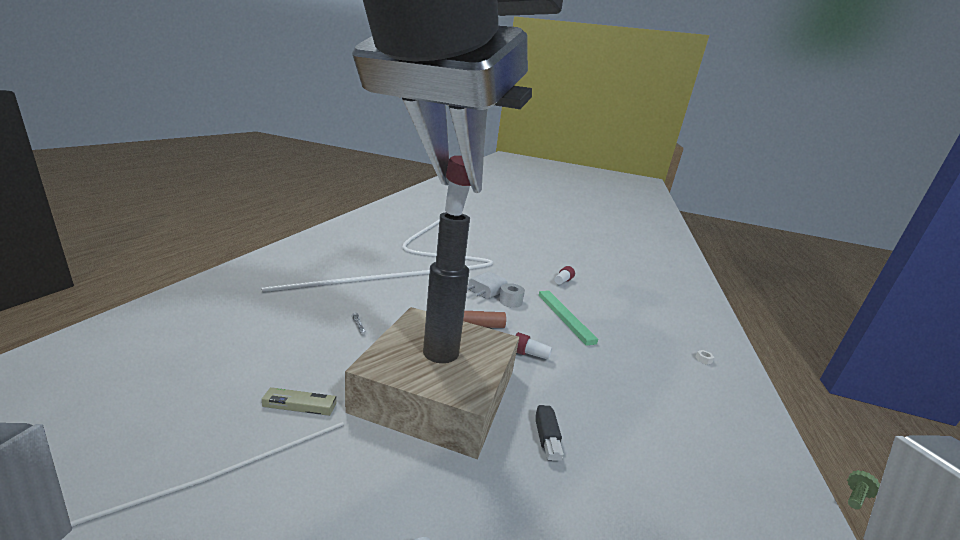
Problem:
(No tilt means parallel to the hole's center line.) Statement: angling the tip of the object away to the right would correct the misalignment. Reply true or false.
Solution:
true
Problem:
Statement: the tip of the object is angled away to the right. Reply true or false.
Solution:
false
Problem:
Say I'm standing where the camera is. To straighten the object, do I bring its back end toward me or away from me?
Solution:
Away
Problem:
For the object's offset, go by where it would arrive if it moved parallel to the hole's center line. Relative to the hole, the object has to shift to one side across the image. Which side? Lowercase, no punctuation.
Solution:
right
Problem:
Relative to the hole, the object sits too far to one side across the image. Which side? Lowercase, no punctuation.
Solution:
left
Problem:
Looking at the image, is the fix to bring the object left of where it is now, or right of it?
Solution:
The fix is to bring it right.
